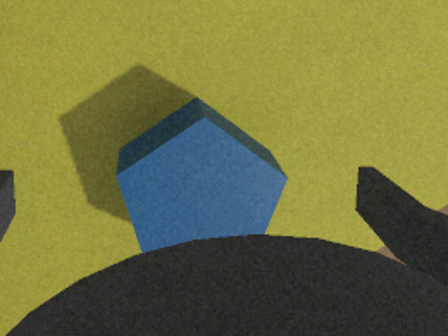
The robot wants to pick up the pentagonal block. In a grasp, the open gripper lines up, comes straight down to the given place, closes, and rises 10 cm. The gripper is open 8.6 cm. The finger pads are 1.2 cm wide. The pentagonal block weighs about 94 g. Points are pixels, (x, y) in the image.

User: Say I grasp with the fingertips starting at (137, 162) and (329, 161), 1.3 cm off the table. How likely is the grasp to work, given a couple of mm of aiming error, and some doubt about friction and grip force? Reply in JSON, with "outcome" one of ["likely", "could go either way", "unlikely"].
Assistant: {"outcome": "unlikely"}
